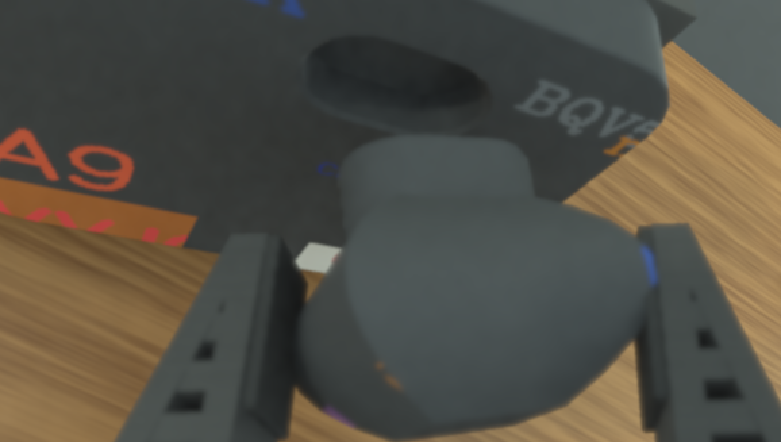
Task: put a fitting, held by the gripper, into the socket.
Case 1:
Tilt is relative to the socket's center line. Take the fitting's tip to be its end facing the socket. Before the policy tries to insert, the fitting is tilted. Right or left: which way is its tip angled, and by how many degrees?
Left, 7 degrees

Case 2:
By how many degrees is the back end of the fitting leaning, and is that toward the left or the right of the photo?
7°, toward the right.

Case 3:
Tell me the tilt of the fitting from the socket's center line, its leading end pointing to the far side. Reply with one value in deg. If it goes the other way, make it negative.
-8

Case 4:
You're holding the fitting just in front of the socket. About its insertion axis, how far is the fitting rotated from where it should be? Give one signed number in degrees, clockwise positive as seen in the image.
-8°

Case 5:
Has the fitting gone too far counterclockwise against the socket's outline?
Yes

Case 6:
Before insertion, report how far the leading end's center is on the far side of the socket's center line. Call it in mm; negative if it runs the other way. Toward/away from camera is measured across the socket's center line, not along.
-1

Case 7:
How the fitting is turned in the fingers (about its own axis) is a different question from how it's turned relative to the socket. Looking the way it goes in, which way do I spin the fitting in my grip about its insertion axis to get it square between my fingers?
Counterclockwise

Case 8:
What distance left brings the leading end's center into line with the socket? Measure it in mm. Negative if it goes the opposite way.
4

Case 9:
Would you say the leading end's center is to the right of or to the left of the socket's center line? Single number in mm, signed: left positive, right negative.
-4

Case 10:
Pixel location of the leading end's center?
(434, 164)

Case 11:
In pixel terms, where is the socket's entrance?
(398, 92)

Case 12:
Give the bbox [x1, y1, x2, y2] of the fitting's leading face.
[342, 135, 521, 189]

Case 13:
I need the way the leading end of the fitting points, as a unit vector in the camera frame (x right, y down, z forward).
[-0.18, -0.95, 0.25]

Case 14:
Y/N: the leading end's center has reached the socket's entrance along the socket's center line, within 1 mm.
No

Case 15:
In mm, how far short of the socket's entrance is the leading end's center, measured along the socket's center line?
11 mm

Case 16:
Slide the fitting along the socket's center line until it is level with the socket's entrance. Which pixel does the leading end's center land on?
(432, 88)
